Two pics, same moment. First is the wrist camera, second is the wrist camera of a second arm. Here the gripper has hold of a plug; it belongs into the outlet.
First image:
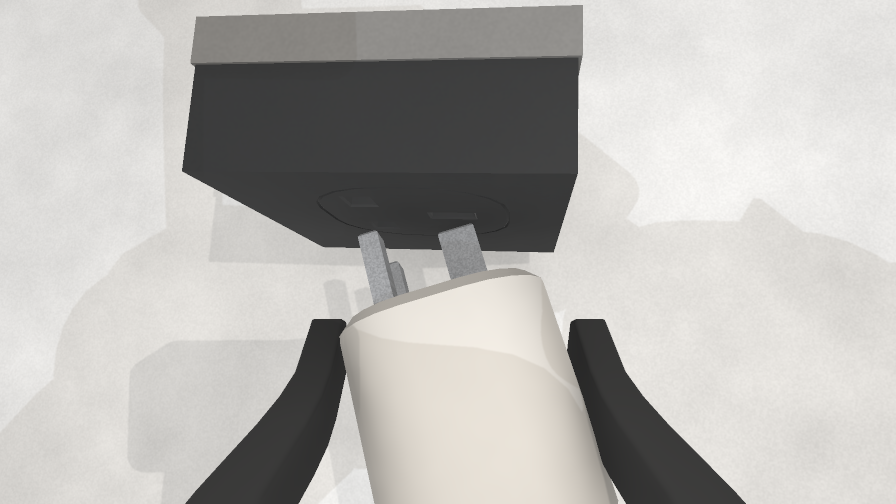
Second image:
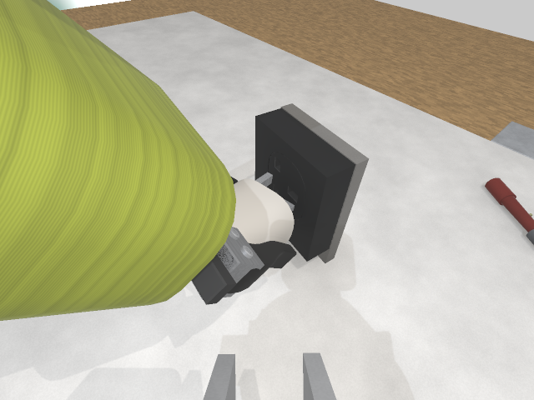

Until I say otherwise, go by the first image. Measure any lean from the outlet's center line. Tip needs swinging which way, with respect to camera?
Toward the camera.

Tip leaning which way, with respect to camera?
Away from the camera.

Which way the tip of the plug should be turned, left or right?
It should be turned to the right.

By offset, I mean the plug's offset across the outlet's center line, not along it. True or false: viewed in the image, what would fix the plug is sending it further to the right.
False

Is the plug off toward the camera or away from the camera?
away from the camera

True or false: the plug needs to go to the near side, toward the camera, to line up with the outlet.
True

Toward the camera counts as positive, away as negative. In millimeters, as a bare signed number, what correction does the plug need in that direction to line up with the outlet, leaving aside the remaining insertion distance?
7.5
